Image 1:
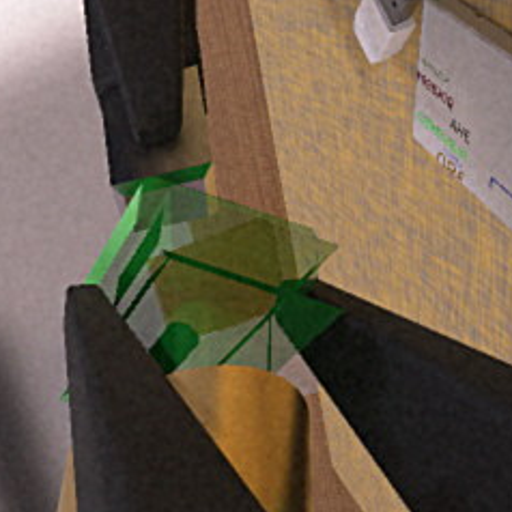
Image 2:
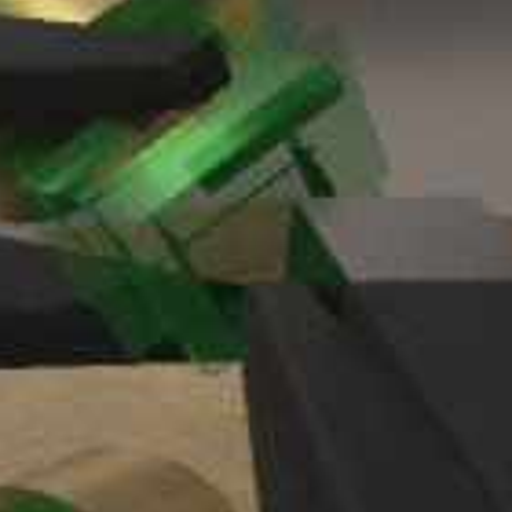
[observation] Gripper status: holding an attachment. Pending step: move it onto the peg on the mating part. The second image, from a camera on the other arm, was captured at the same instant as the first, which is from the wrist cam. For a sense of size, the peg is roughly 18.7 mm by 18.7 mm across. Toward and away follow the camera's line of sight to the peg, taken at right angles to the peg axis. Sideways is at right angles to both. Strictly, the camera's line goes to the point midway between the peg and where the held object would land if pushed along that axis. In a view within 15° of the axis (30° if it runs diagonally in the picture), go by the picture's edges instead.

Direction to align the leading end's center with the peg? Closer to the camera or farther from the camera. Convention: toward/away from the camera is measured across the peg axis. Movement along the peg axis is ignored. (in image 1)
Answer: farther
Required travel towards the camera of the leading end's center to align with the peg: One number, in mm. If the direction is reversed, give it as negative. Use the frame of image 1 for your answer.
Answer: -7
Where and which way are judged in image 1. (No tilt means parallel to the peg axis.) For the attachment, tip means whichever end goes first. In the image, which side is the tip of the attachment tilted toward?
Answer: Right
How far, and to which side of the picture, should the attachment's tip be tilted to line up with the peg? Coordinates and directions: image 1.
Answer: 9° to the left
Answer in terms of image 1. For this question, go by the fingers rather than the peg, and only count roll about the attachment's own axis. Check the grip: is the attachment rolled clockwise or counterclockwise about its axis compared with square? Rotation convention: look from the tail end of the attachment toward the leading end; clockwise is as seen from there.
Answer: clockwise
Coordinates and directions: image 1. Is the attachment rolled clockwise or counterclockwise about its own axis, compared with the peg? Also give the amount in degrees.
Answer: 32 degrees clockwise
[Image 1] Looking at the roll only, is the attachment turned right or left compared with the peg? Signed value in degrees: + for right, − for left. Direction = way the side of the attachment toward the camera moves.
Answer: +32
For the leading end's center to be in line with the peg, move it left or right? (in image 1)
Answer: left
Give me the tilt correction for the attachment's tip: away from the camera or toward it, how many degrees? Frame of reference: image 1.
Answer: Toward the camera, 21°
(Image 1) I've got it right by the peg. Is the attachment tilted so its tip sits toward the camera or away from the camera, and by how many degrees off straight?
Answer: Tip away from the camera, 21°
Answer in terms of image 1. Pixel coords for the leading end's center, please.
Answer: (189,261)
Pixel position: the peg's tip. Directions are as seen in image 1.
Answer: (167,207)
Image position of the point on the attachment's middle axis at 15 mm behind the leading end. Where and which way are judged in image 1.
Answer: (184,321)
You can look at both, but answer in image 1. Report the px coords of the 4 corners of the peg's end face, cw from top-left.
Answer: (123,197), (203,178), (208,216), (134,232)
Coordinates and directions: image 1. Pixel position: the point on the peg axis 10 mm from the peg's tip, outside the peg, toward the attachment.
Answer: (173,251)
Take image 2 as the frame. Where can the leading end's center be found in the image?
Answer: (270,241)
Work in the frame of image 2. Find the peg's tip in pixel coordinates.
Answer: (364,270)
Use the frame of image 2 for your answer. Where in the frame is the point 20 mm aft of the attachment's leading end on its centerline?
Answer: (190,171)
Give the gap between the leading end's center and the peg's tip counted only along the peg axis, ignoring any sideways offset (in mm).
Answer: 16
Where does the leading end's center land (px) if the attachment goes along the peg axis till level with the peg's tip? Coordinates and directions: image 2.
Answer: (301,293)
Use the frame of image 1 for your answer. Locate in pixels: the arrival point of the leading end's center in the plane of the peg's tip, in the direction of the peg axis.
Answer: (178,186)
